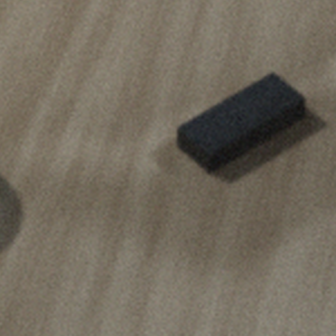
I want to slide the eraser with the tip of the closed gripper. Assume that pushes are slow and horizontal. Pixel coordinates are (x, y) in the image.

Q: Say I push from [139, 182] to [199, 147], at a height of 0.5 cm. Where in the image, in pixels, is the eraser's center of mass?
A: [241, 122]

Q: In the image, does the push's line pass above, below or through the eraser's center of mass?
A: Through it

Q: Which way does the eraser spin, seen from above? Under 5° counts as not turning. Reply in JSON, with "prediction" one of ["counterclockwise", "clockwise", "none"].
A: {"prediction": "none"}
